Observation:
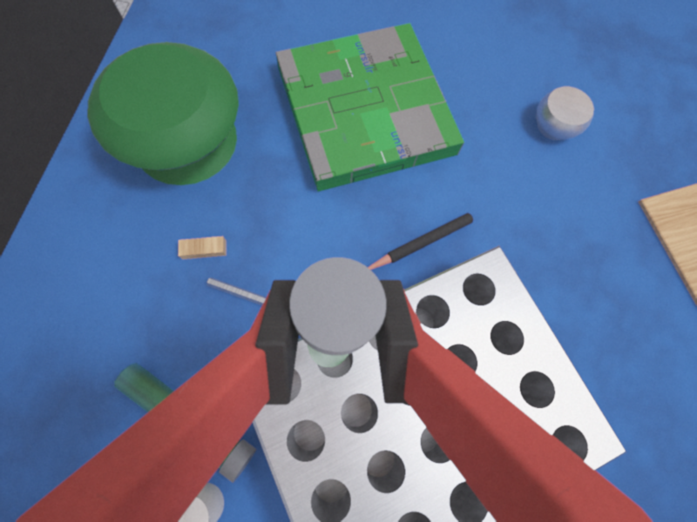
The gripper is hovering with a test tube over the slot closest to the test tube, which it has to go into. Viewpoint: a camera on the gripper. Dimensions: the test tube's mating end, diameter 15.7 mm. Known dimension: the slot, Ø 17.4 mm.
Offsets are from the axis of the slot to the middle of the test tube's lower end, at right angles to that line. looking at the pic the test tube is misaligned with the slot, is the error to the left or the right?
to the left

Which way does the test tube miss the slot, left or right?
left

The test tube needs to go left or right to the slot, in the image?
Right

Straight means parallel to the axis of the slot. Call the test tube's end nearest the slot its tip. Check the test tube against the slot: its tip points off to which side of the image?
Left

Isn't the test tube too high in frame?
Yes

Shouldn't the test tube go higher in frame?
No
